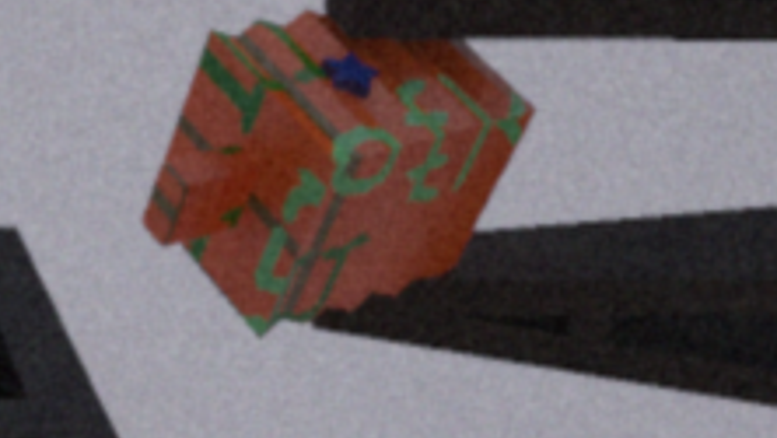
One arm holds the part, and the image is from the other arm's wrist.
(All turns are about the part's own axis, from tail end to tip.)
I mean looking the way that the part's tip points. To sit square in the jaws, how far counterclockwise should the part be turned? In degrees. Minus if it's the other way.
-19

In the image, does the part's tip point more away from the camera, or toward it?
Toward
